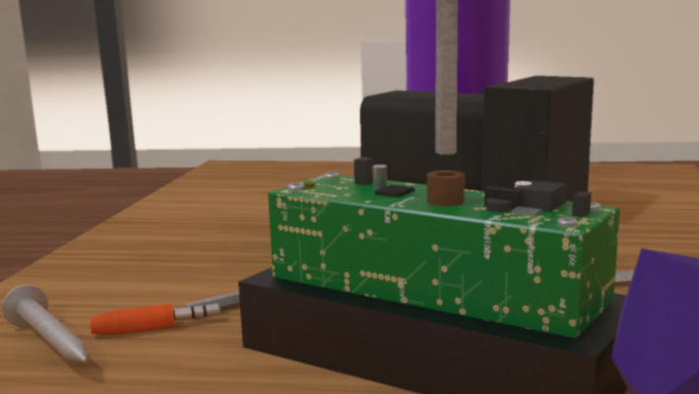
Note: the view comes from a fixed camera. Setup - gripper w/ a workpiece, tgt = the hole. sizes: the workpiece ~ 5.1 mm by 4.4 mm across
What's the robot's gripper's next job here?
It's lined up and straight, so slide it straight in.
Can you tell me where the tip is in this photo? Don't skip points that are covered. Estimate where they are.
(445, 153)
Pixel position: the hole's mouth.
(445, 174)
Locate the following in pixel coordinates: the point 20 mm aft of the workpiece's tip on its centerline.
(446, 71)
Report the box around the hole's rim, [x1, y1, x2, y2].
[435, 172, 456, 176]
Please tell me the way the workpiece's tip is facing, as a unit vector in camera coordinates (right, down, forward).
[0.01, 0.96, 0.29]
